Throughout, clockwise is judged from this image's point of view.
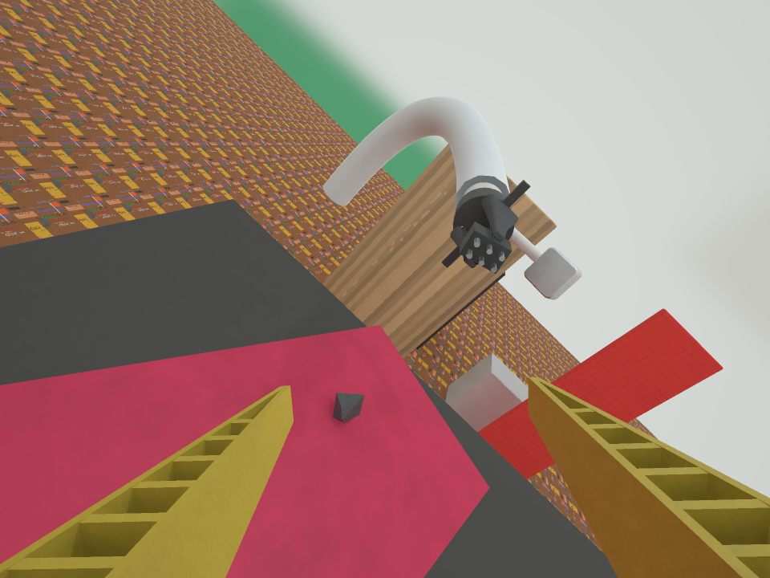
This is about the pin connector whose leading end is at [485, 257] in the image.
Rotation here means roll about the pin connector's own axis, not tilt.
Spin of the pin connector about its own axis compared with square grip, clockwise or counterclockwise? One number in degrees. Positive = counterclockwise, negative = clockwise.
12

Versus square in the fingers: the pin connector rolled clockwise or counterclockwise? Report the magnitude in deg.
counterclockwise, 12 degrees
